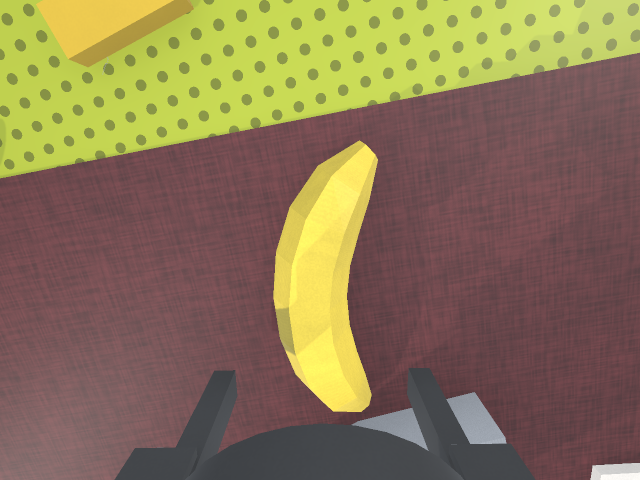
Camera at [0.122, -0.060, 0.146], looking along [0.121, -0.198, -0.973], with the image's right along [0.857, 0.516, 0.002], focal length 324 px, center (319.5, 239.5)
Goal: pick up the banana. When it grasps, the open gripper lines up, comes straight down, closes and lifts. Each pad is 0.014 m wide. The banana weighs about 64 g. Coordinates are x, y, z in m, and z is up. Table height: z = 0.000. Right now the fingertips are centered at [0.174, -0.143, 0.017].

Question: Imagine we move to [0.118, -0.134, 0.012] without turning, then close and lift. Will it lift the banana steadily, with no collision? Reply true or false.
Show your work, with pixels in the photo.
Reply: Open fingertips: [139, 303] and [313, 301]
Their height above the table: 0.012 m
Way in: a finger hits the banana at [329, 309].
Answer: false
